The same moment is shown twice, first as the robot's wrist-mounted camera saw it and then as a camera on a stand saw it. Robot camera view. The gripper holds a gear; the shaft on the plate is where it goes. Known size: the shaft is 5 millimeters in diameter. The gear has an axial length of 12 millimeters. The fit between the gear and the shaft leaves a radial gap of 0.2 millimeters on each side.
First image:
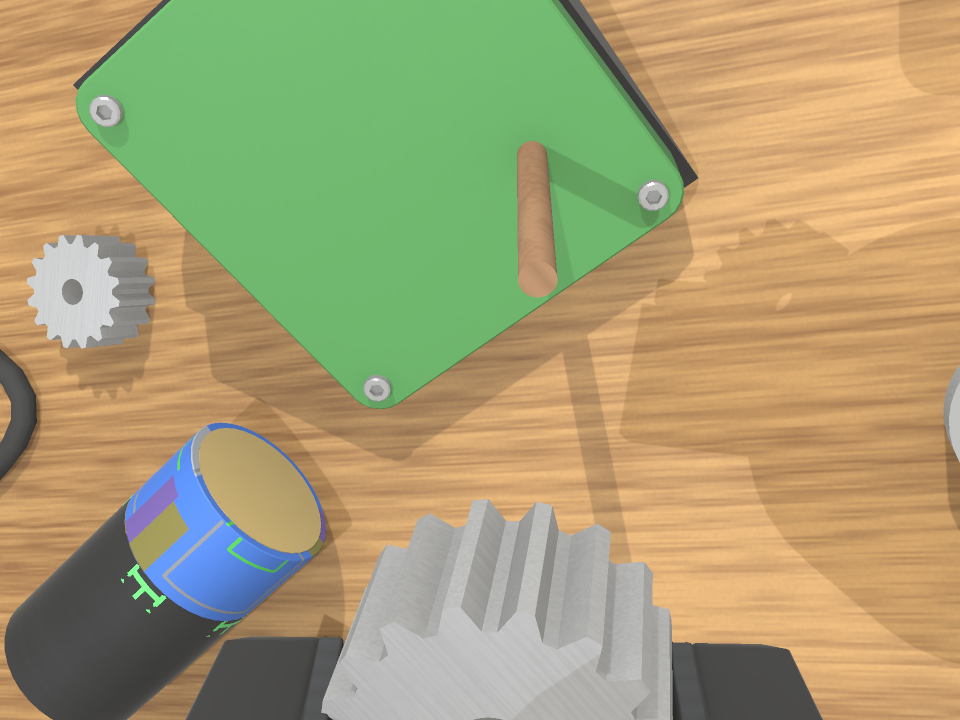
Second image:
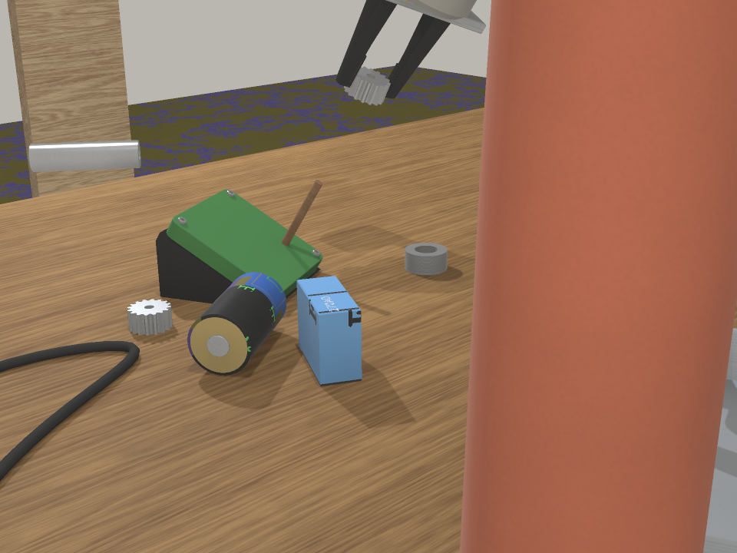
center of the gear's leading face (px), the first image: (515, 627)
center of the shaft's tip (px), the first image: (537, 279)
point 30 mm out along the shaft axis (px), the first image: (543, 405)
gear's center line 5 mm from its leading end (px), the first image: (506, 673)
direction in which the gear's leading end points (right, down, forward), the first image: [0.15, -0.45, 0.88]
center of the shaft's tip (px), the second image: (319, 182)
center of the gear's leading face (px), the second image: (363, 94)
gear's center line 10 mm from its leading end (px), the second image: (369, 79)
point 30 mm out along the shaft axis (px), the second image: (341, 141)
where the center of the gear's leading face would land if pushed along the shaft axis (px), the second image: (315, 181)
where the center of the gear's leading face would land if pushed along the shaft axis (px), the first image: (514, 280)

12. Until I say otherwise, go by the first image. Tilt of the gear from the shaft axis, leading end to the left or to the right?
right

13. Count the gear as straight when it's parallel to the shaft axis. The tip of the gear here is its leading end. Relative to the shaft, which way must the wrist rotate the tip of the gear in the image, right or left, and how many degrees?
Left, 7 degrees

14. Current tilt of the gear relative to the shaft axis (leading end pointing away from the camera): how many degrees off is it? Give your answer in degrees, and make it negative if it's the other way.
+3

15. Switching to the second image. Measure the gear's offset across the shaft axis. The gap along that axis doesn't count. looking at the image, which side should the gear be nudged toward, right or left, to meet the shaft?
right
